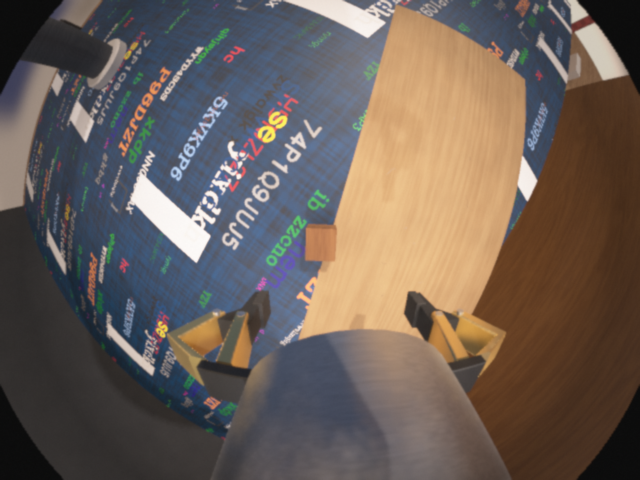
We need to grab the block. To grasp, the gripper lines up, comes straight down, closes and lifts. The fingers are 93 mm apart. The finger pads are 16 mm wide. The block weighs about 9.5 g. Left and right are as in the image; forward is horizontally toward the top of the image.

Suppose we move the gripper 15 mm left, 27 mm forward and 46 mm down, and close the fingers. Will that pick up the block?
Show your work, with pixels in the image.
Open fingertips: (263, 246) and (374, 248)
Their height above the table: 26 mm
Way in: clear.
Between the pads: nothing. They close 4 mm short of it.
Answer: No

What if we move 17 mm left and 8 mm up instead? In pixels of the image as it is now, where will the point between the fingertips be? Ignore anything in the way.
(312, 310)

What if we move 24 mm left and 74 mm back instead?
(306, 377)

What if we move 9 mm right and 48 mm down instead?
(346, 277)

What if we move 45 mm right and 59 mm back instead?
(390, 363)

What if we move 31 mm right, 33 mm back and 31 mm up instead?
(387, 370)

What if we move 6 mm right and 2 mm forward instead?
(348, 302)

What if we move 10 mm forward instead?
(339, 290)

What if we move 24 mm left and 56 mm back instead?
(305, 363)
